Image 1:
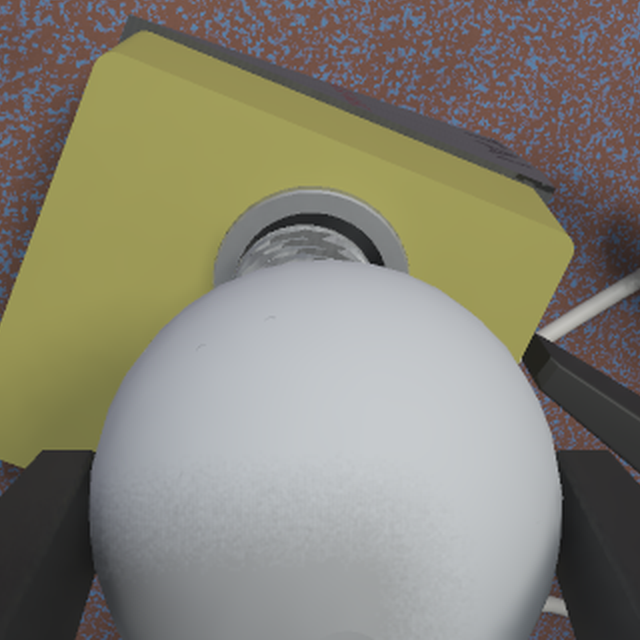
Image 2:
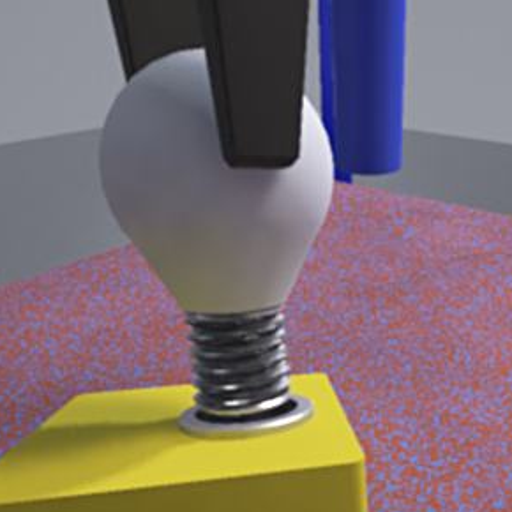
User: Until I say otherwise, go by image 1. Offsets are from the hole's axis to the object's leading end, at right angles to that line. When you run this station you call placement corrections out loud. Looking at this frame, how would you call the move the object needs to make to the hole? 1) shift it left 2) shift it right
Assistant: 2

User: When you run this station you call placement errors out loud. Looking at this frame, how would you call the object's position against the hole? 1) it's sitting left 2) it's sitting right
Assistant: 1

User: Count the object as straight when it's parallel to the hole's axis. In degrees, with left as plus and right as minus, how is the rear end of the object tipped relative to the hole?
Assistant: -4°

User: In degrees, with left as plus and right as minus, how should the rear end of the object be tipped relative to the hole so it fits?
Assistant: +4°
